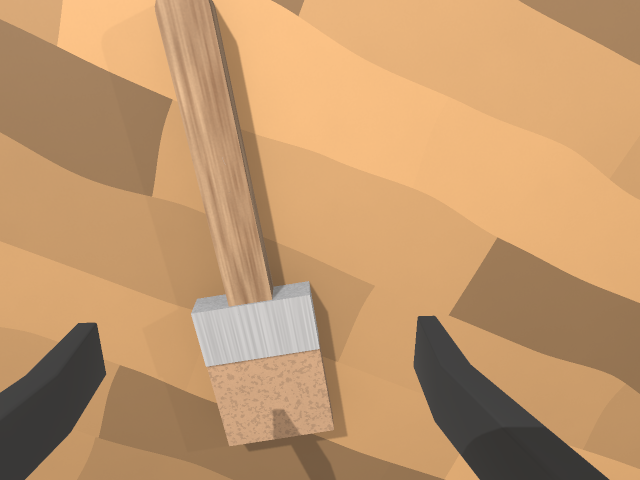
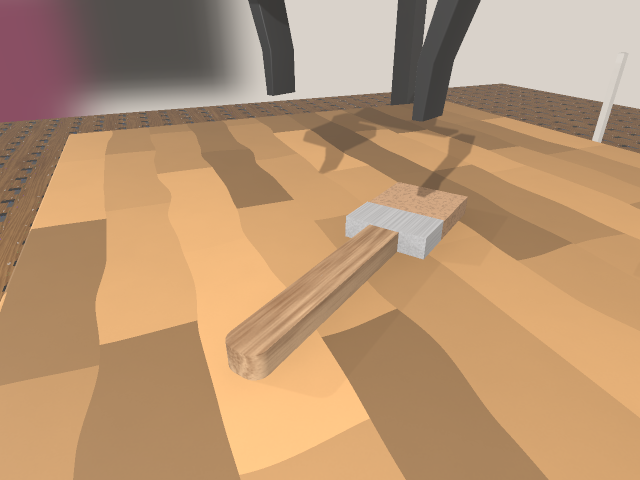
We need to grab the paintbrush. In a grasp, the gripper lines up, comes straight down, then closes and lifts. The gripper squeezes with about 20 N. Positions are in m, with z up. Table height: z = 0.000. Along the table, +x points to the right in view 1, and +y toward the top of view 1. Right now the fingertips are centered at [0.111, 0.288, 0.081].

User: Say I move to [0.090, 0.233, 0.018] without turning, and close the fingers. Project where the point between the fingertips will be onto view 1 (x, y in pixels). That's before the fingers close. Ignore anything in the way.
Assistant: [226, 375]

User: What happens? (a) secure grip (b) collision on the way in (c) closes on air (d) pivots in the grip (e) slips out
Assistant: c
